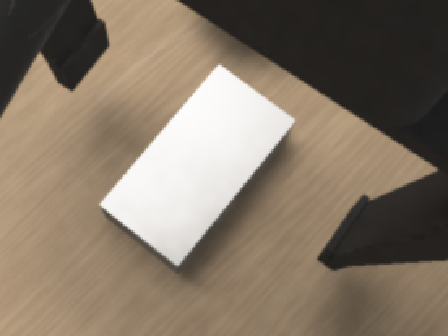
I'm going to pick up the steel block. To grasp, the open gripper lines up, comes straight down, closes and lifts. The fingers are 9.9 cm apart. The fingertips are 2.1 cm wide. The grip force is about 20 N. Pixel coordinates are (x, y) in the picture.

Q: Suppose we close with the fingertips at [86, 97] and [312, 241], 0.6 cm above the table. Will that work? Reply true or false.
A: true
